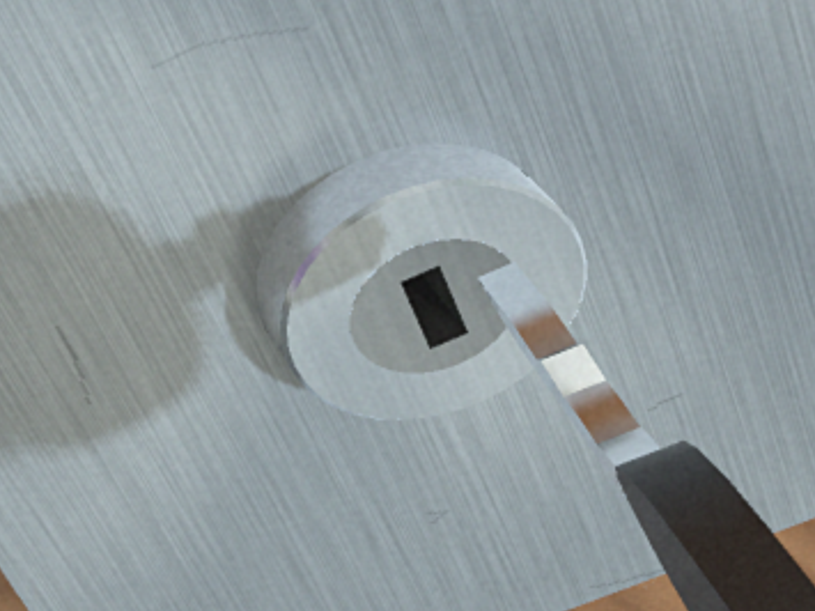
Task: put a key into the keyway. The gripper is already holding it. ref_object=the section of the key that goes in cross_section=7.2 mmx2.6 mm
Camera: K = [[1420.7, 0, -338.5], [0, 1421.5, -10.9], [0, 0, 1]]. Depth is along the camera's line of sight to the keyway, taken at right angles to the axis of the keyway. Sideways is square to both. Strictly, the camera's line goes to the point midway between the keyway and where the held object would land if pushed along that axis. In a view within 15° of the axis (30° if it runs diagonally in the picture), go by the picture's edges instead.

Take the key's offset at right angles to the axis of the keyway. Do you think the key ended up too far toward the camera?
Yes

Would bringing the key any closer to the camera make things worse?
Yes

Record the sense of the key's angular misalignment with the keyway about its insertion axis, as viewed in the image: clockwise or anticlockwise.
anticlockwise

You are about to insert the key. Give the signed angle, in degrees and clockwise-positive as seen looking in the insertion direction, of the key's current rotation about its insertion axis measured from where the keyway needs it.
-4°

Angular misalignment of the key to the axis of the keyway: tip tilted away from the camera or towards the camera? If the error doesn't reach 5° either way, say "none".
none

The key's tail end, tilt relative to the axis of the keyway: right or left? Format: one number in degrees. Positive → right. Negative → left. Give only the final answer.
-4

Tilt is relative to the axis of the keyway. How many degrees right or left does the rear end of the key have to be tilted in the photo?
4° right.
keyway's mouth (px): [434, 307]
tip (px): [501, 279]
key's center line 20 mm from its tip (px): [671, 512]
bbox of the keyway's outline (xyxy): [399, 264, 468, 349]
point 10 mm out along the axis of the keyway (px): [503, 395]
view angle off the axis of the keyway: 47°
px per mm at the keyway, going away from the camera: 9.7
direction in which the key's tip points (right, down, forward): [0.02, -0.50, 0.87]
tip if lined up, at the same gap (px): [499, 389]
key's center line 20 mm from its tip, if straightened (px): [691, 495]
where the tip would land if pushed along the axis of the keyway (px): [433, 203]
